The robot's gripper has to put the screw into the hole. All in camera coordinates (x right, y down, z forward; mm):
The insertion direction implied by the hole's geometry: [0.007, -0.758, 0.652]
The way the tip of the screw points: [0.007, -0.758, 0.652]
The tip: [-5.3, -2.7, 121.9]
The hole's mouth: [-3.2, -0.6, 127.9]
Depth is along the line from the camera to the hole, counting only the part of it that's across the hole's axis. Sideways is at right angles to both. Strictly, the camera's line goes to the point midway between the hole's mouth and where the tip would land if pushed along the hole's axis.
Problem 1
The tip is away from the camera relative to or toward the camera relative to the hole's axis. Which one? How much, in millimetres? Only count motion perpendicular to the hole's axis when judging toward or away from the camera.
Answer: 6 mm toward
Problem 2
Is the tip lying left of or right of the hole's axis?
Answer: left
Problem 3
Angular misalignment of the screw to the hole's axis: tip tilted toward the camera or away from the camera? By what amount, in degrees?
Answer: 0.0°
